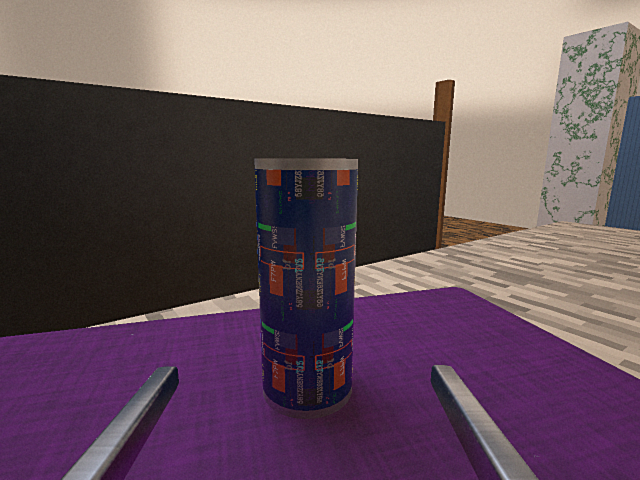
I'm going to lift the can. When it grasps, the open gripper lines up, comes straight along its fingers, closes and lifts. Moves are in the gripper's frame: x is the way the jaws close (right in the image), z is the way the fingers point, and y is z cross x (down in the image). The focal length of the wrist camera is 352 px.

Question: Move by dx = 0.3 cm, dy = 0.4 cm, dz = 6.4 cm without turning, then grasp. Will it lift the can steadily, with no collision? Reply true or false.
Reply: false

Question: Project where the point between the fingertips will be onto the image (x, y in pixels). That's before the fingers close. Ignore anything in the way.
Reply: (314, 304)

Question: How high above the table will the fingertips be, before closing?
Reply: 6.3 cm

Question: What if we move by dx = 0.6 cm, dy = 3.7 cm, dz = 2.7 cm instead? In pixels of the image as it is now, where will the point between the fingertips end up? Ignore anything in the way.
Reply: (322, 415)

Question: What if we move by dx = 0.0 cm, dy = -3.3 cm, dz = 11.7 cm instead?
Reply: (309, 215)

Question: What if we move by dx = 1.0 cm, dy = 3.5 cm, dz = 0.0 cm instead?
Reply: (334, 467)

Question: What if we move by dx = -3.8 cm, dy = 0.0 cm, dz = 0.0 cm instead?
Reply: (184, 375)

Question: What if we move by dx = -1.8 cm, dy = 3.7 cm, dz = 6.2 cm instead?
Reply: (273, 366)

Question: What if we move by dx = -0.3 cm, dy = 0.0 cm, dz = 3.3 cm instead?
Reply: (299, 327)

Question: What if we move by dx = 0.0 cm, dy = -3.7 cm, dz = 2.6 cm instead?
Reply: (306, 242)

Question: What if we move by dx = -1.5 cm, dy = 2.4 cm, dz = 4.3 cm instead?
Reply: (274, 365)
